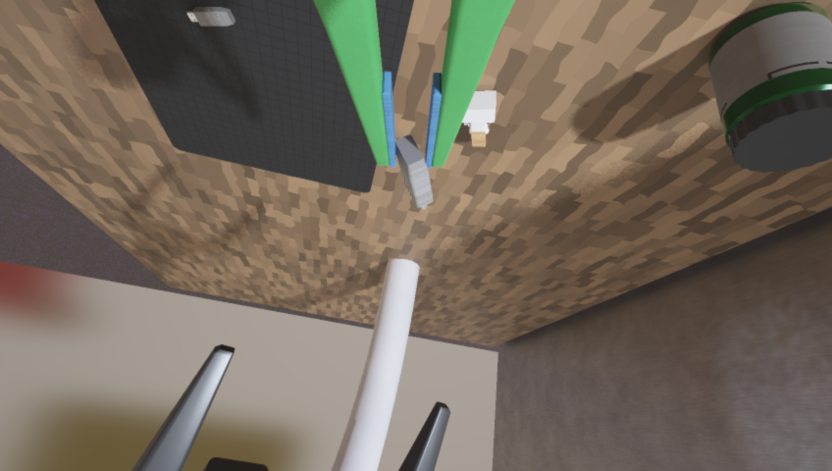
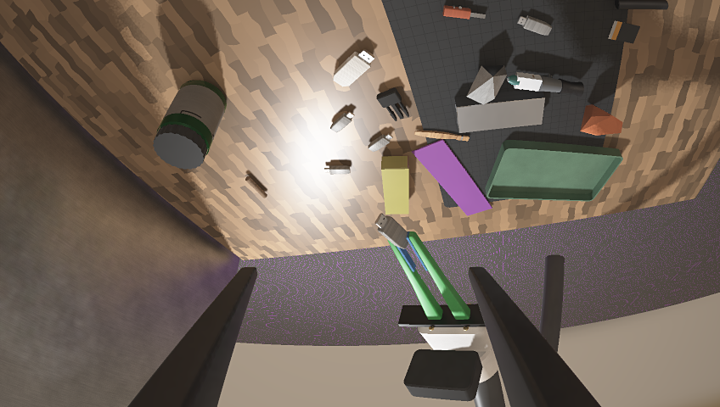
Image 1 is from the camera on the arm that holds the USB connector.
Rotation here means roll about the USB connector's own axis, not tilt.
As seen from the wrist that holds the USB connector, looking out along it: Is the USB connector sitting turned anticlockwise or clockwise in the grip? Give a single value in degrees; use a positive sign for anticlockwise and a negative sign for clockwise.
25
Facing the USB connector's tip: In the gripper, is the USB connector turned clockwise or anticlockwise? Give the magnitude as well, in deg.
25° clockwise
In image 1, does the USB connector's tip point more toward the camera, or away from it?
away
